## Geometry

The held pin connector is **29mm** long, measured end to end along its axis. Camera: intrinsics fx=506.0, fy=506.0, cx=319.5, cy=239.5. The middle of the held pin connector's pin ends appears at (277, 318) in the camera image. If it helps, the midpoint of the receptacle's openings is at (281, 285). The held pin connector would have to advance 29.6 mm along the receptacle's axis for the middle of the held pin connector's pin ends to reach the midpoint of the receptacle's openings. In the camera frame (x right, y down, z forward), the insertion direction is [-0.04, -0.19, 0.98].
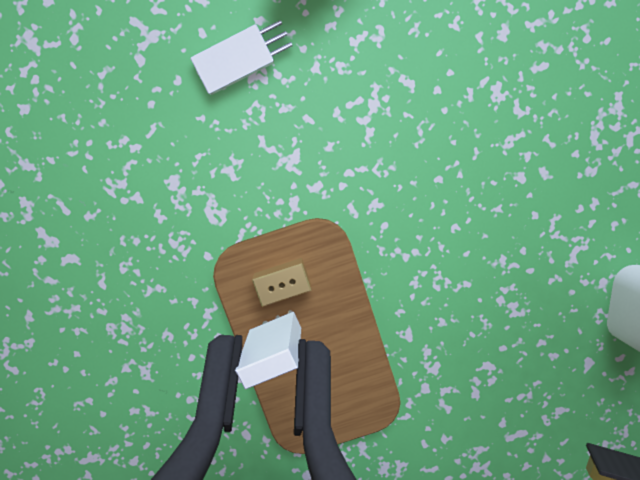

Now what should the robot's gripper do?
Twist the held pin connector 5.4 deg clockwise, as seen from its tail end. Then guide it straight in.

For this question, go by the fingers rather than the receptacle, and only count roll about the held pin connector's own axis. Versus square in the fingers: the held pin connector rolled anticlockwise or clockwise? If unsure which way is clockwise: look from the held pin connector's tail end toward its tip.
anticlockwise
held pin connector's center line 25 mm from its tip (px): (268, 360)
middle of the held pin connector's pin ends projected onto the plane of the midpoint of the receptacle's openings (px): (282, 285)
